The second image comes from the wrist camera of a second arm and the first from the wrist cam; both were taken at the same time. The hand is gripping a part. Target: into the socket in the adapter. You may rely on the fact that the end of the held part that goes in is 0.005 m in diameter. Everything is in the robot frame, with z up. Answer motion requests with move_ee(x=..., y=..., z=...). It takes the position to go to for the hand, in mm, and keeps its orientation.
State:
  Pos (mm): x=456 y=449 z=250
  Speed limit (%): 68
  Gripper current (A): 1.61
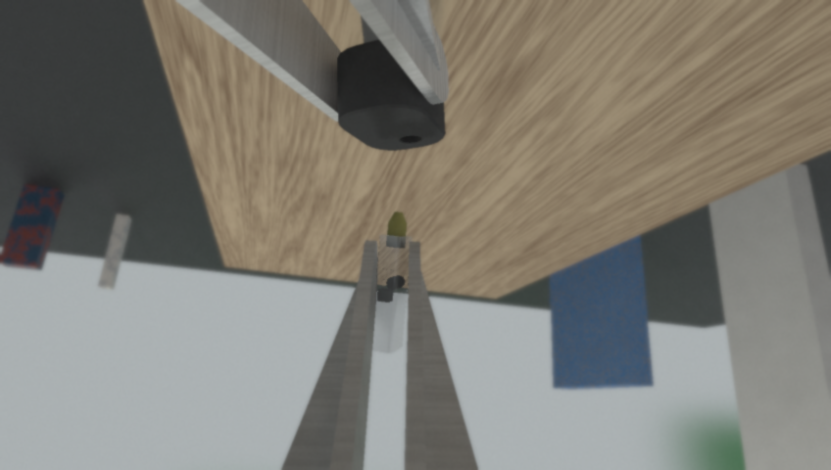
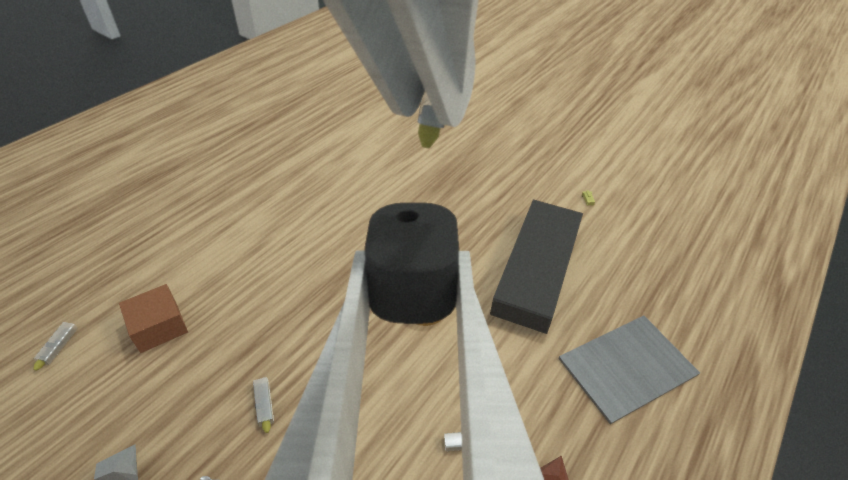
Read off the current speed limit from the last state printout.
68%
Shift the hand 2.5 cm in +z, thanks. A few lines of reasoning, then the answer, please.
Now at x=456 y=449 z=250
Move by x=0 y=0 z=25
x: 456 + 0 = 456
y: 449 + 0 = 449
z: 250 + 25 = 275
So: move_ee(x=456, y=449, z=275)
